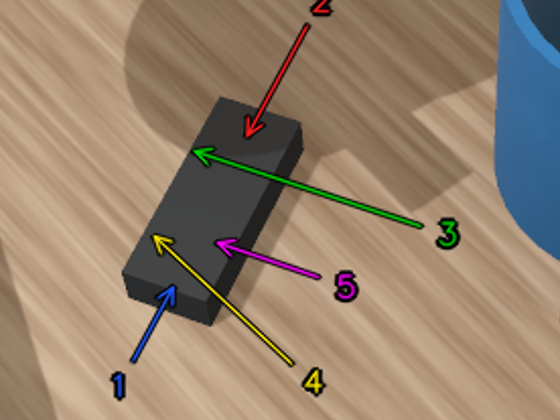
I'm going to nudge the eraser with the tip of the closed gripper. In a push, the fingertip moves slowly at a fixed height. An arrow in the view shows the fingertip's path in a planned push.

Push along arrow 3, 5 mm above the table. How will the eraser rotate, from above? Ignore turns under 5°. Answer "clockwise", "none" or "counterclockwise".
counterclockwise

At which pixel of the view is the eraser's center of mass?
(215, 208)

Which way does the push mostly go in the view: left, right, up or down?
left
